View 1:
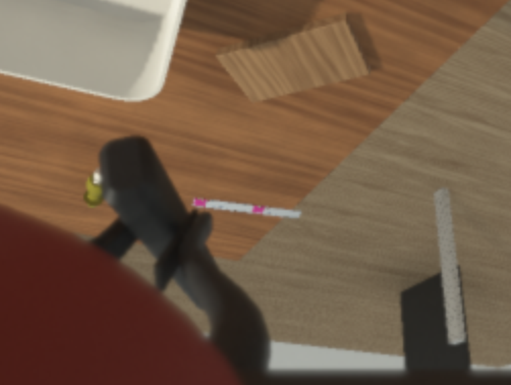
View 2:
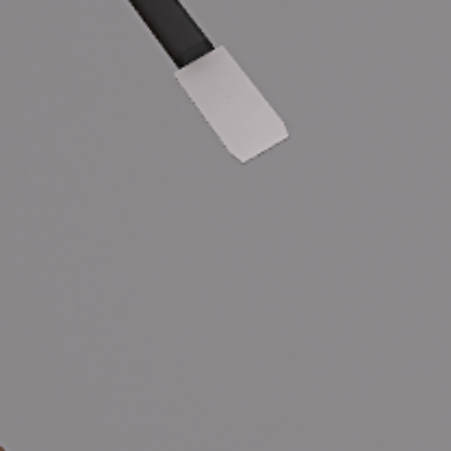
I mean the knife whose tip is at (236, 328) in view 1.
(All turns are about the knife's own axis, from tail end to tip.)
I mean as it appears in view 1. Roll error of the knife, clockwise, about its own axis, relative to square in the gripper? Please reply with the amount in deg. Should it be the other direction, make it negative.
-12.3

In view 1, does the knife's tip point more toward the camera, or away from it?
away
